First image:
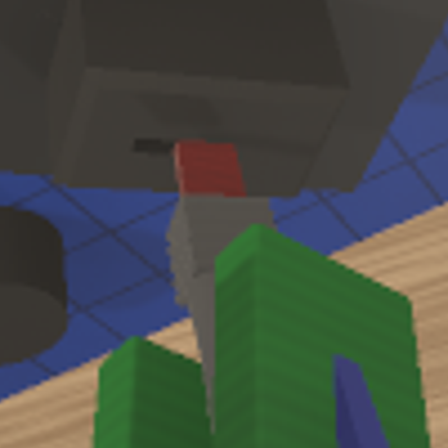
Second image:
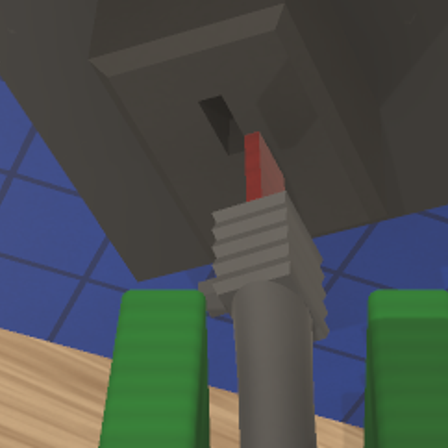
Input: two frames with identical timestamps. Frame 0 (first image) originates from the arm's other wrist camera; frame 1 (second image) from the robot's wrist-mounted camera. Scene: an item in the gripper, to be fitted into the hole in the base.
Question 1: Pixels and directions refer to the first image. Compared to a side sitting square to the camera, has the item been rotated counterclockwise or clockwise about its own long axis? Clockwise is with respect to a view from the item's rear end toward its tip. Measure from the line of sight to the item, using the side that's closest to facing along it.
clockwise
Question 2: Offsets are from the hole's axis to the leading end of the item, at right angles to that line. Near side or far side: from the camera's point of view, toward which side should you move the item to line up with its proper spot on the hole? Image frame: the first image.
Far side
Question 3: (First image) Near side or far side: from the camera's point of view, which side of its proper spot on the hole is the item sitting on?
Near side
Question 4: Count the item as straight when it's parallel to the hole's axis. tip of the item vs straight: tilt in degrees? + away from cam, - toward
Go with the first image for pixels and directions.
+3°
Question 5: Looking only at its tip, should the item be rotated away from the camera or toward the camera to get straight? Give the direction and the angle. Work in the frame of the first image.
Toward the camera, 3°
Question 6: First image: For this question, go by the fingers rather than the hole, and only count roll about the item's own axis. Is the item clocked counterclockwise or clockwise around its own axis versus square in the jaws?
counterclockwise
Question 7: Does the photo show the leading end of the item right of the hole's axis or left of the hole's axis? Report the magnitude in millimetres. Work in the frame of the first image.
right, 4.5 mm
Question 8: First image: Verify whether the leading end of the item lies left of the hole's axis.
no
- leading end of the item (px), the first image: (203, 146)
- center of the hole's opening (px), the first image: (167, 147)
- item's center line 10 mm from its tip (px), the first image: (216, 209)
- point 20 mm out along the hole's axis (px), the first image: (186, 283)
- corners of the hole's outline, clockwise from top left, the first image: (135, 138), (202, 142), (197, 156), (131, 152)
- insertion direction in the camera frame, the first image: [-0.17, -0.69, 0.71]
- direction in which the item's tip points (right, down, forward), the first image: [-0.19, -0.65, 0.73]
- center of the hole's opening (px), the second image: (224, 125)
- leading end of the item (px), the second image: (264, 155)
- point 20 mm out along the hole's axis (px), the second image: (217, 274)
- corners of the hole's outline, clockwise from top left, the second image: (197, 101), (221, 95), (251, 149), (228, 155)
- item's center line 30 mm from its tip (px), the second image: (276, 396)
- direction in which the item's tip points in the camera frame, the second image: [-0.05, -0.58, 0.81]
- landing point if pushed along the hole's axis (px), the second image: (264, 140)
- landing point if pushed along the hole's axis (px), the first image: (201, 132)
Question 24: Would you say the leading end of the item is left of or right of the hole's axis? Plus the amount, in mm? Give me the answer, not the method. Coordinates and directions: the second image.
right, 4.3 mm
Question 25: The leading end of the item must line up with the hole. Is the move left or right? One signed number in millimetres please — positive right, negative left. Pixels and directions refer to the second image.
-4.3
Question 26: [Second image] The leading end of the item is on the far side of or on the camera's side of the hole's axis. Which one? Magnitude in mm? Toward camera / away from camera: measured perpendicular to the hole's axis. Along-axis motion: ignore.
far side, 2.1 mm
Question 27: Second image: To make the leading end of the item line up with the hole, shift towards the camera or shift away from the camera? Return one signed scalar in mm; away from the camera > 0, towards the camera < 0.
-2.1
